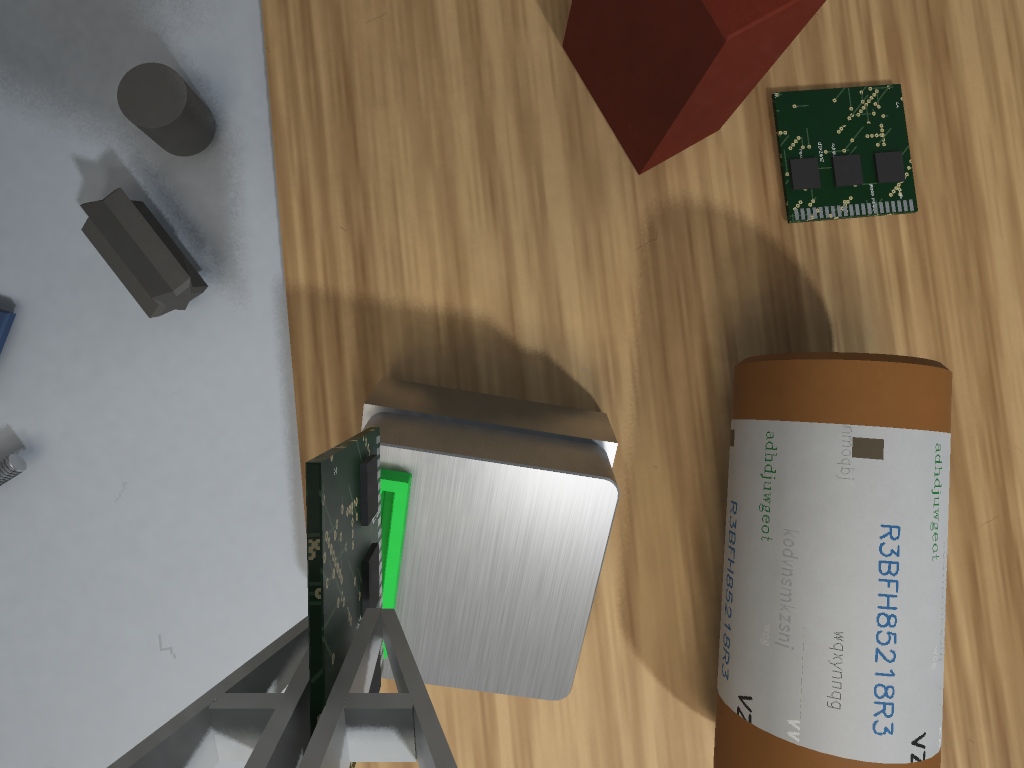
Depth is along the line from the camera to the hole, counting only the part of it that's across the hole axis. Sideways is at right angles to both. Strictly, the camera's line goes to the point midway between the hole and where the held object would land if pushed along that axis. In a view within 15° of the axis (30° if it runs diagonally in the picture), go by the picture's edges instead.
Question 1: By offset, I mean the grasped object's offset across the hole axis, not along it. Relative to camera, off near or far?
Near
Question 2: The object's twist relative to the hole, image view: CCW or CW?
CCW
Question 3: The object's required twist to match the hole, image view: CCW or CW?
CW
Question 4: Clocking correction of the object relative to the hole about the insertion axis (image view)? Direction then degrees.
CW 10 deg
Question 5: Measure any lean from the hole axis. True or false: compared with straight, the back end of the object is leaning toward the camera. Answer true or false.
true
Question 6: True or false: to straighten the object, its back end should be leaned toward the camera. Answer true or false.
false
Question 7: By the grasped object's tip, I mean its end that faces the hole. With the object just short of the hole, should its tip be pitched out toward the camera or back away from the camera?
Out toward the camera
